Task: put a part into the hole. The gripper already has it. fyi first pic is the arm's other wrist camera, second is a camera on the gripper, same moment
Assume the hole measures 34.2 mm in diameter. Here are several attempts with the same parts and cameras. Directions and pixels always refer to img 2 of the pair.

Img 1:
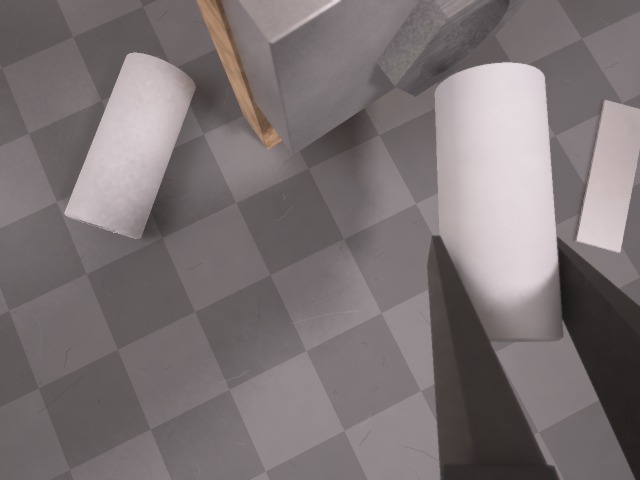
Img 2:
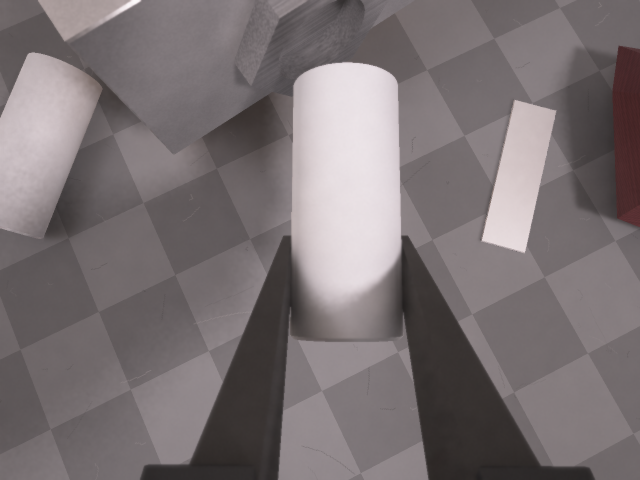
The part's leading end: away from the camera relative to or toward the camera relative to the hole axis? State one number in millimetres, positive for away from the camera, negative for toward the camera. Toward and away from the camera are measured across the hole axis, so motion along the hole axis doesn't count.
0.7
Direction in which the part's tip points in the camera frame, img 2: [0.00, -0.99, 0.15]

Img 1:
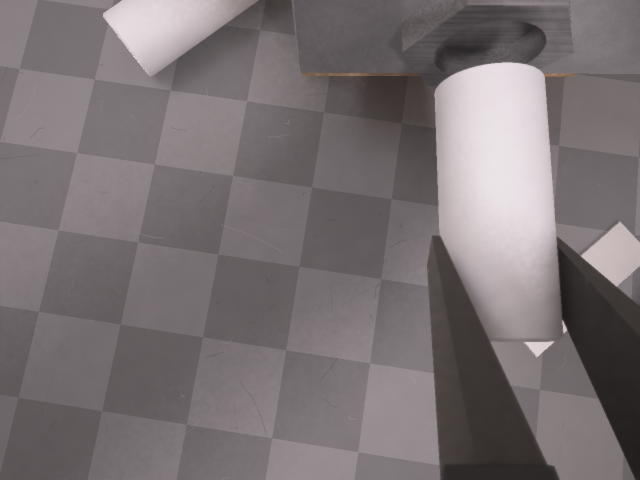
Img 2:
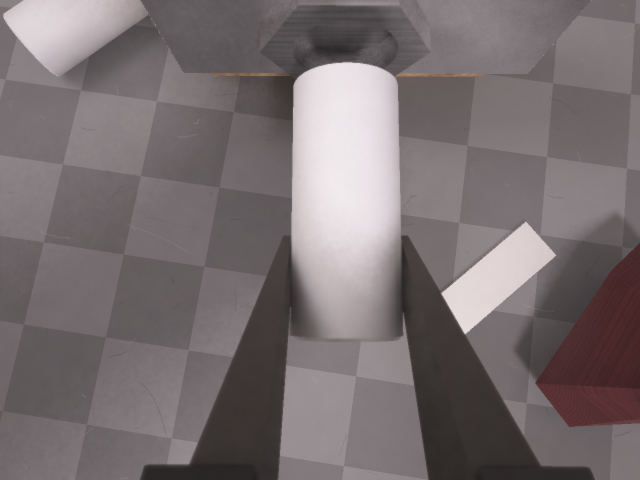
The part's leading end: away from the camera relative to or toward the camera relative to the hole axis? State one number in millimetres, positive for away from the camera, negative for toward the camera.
2.4
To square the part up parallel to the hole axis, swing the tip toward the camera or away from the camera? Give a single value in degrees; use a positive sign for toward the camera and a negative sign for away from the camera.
0
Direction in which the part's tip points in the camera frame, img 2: [0.00, -0.99, 0.15]

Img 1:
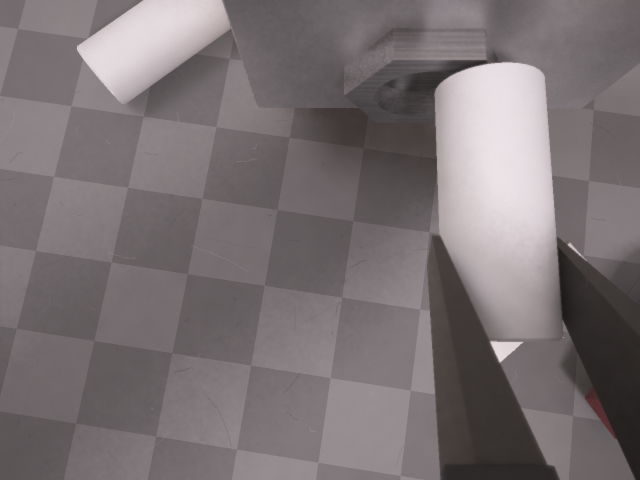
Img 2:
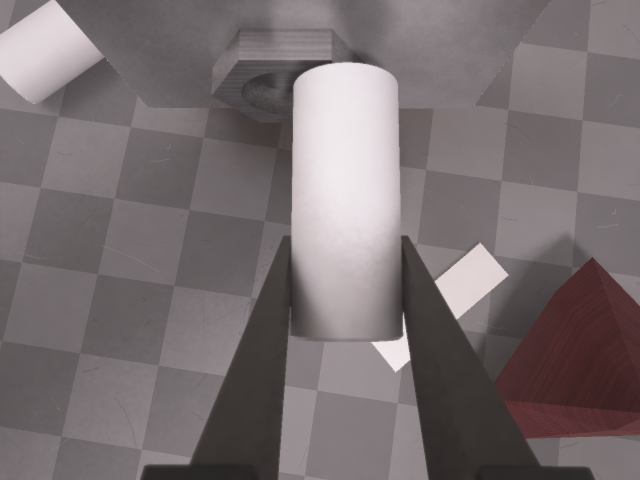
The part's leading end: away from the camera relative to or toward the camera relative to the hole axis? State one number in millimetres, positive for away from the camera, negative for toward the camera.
-11.3
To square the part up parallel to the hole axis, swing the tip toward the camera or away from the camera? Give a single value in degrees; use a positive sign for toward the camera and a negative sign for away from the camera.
0
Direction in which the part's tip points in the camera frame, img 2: [0.00, -0.99, 0.15]

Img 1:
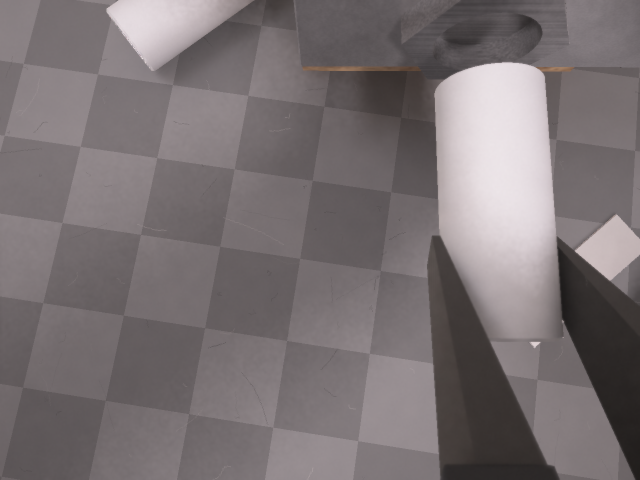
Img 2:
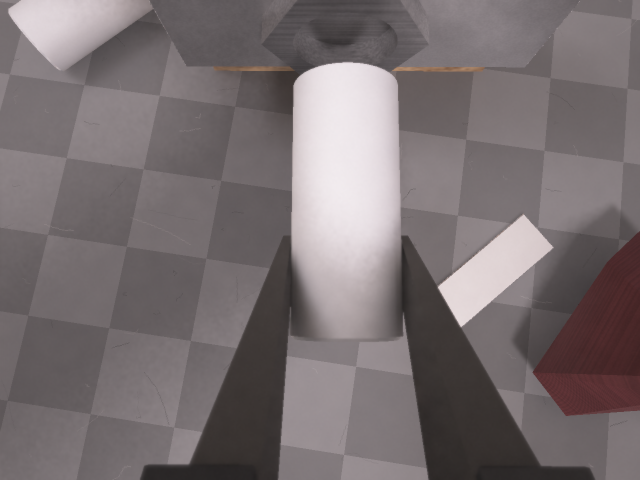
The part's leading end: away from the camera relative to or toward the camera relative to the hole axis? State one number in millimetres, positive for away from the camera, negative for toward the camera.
-0.1
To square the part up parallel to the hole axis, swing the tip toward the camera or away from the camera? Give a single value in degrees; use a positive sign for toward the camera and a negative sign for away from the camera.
0
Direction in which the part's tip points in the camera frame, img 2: [0.00, -0.99, 0.15]

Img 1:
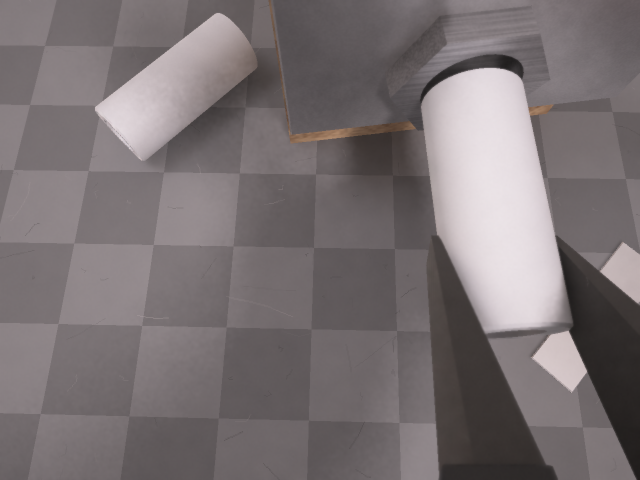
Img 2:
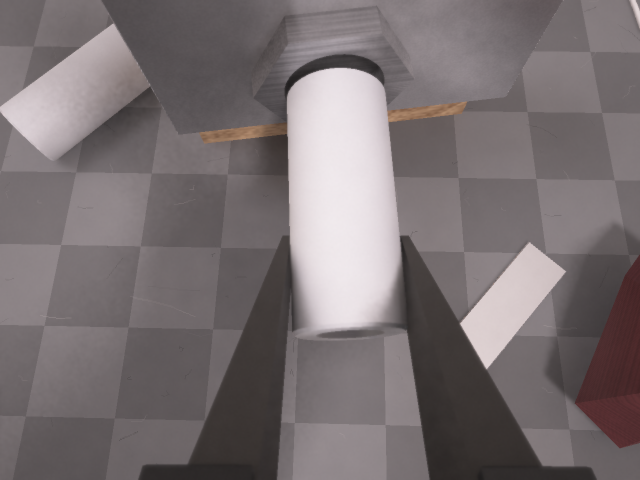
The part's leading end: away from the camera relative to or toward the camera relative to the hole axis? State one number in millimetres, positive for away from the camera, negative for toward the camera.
2.5
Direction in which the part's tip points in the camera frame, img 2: [-0.04, -0.95, 0.32]
